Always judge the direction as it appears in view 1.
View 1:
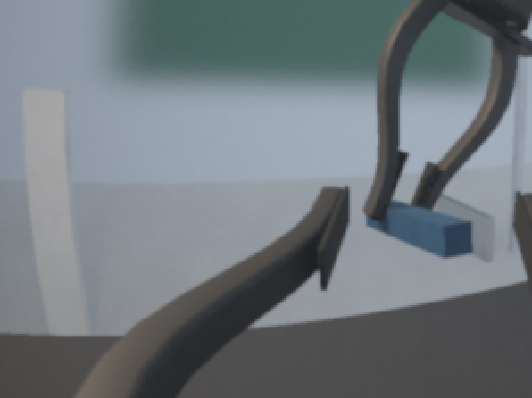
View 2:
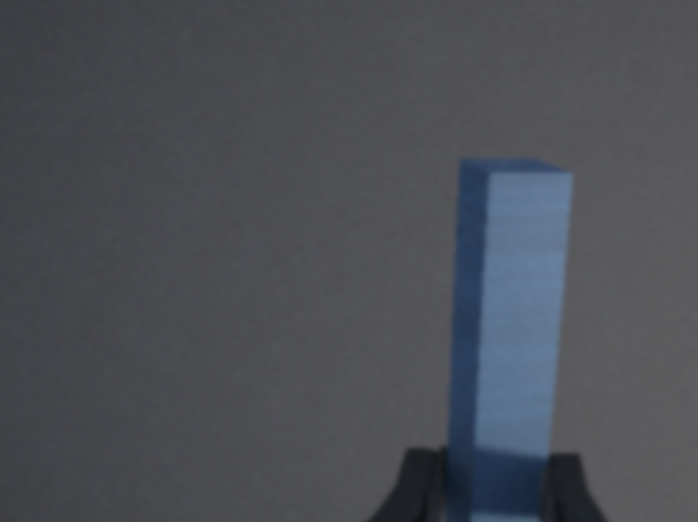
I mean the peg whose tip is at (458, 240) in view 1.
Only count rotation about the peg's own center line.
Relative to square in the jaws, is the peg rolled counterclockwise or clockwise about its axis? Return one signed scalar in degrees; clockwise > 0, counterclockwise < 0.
-22
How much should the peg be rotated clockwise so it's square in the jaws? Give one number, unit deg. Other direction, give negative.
22
